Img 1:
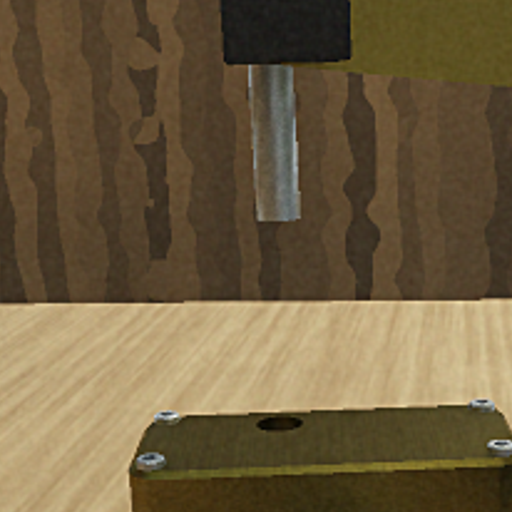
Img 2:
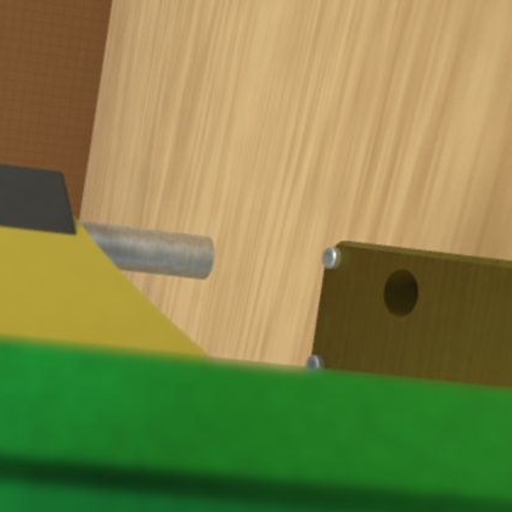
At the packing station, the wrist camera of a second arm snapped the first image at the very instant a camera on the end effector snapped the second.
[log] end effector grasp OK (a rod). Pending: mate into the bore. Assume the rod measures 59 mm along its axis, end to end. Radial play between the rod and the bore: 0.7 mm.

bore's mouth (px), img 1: (279, 423)
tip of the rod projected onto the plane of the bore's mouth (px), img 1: (288, 419)
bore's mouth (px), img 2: (400, 293)
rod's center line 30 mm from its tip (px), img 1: (271, 88)
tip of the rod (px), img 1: (278, 218)
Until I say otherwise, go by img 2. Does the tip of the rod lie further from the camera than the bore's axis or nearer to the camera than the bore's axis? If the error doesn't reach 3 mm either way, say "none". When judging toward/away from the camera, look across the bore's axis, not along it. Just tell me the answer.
none
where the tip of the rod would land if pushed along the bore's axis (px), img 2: (408, 281)
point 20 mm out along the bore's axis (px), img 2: (322, 284)
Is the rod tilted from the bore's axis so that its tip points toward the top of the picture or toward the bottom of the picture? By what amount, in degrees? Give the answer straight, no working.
0°
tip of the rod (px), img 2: (205, 258)
